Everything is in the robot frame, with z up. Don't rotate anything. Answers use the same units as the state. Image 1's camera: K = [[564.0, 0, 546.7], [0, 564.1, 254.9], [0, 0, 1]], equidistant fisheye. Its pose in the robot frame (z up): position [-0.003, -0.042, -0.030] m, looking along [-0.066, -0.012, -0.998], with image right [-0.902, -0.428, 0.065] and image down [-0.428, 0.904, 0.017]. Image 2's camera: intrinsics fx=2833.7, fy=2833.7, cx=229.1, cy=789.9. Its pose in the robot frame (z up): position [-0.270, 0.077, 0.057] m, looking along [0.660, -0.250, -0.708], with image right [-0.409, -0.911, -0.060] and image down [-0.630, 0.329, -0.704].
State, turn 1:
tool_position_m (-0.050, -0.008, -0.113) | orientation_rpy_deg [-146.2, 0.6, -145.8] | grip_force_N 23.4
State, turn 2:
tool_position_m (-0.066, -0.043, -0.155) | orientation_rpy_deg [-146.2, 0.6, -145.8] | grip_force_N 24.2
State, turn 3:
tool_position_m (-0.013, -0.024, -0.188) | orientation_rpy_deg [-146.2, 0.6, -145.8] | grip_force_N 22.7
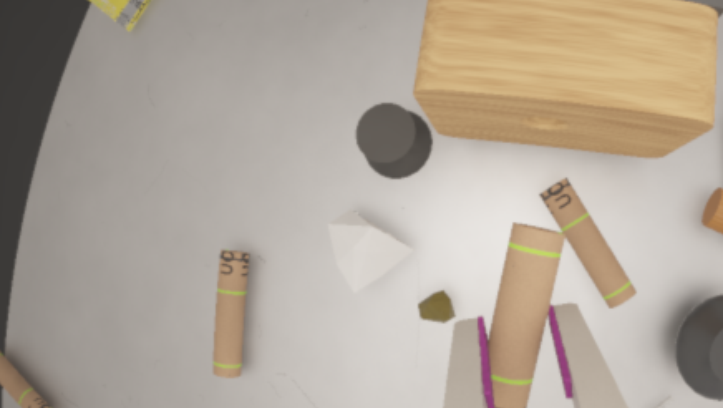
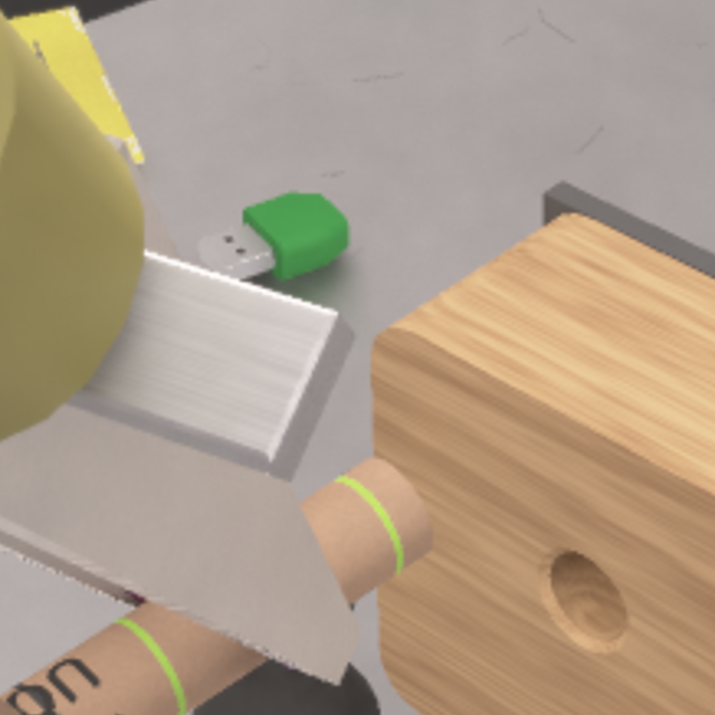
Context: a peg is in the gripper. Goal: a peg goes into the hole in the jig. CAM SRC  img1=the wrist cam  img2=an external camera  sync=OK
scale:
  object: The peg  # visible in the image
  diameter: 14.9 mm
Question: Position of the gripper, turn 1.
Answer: (-0.050, -0.008, -0.113)
